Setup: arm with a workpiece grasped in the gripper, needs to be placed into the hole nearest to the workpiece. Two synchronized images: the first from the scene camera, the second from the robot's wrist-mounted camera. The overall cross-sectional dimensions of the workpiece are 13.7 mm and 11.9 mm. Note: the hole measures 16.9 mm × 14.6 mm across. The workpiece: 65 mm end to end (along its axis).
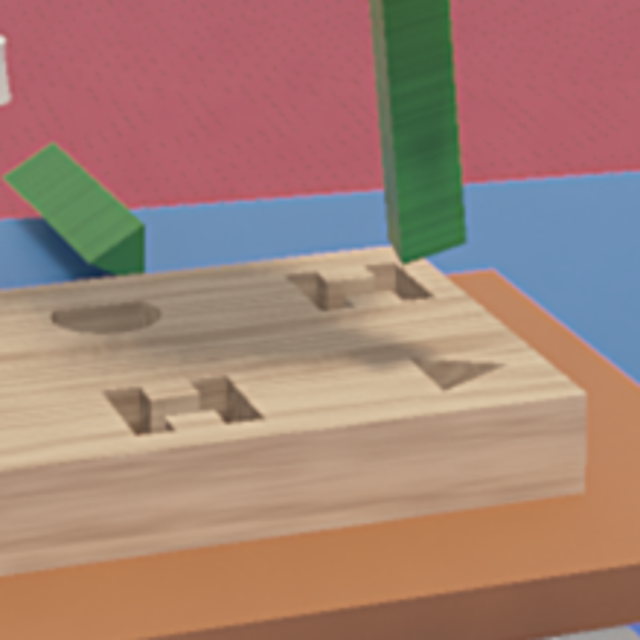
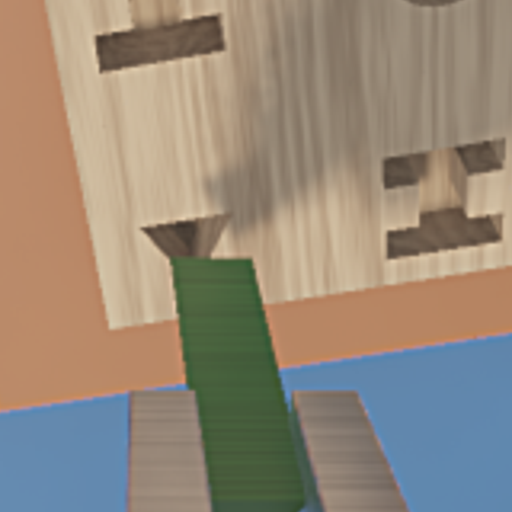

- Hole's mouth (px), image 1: (453, 370)
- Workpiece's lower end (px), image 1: (419, 249)
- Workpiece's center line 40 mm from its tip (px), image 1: (400, 9)
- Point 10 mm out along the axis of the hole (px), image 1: (453, 312)
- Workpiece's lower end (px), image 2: (209, 279)
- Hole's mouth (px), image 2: (188, 243)
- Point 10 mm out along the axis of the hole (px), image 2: (193, 273)
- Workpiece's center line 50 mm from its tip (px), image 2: (240, 454)
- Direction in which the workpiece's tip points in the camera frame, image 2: [-0.01, -0.58, 0.82]
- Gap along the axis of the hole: 20.4 mm
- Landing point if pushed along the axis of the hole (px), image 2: (198, 216)
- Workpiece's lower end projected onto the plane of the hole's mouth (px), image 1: (418, 369)
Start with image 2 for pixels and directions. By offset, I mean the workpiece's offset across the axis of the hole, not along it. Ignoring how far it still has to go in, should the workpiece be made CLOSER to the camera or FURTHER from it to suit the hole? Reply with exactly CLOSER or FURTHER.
FURTHER
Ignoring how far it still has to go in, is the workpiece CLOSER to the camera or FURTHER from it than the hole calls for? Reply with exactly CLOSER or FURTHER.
CLOSER
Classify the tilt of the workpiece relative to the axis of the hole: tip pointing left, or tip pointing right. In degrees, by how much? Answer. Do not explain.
0.0 degrees
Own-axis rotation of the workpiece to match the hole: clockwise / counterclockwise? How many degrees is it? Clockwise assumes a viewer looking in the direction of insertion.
Counterclockwise, 10.2 degrees
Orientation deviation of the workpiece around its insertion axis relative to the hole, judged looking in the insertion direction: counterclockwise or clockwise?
clockwise
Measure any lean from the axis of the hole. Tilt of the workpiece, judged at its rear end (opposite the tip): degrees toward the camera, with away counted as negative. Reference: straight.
4.6°
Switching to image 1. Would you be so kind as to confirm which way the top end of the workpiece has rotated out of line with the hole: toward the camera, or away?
Toward
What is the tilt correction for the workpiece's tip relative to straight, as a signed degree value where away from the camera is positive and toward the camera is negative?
-1.8°
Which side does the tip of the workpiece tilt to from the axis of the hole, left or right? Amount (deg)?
Right, 4.3 degrees
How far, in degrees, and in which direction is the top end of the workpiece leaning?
4.3° to the left
